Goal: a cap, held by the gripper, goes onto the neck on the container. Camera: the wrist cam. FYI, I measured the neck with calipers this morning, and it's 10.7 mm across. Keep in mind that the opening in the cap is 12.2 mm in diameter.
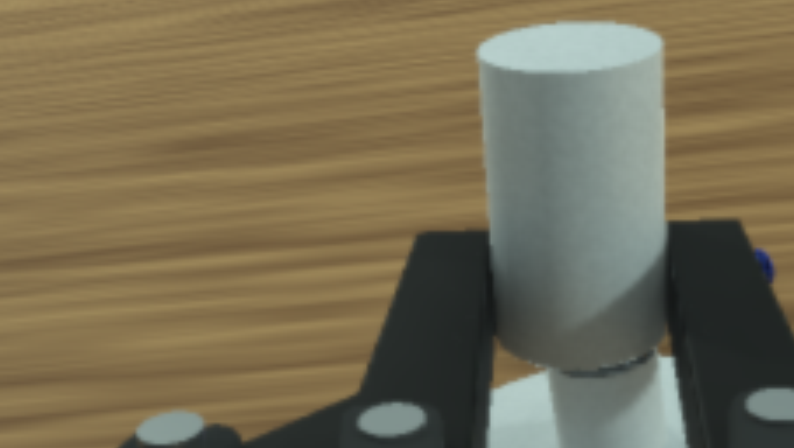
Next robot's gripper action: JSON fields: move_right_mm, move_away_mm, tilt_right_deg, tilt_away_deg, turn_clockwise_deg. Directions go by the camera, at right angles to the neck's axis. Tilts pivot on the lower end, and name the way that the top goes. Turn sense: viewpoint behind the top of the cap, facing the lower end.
{"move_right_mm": 1.5, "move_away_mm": 1.6, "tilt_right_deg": -5, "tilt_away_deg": -2, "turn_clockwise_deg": 0}
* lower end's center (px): [581, 332]
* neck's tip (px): [600, 348]
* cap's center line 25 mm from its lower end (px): [570, 71]
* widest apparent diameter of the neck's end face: 112 px
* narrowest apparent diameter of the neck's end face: 53 px
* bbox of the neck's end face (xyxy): [544, 322, 655, 376]
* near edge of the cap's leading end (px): [586, 371]
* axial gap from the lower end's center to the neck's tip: 2.8 mm
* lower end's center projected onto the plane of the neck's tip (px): [585, 358]
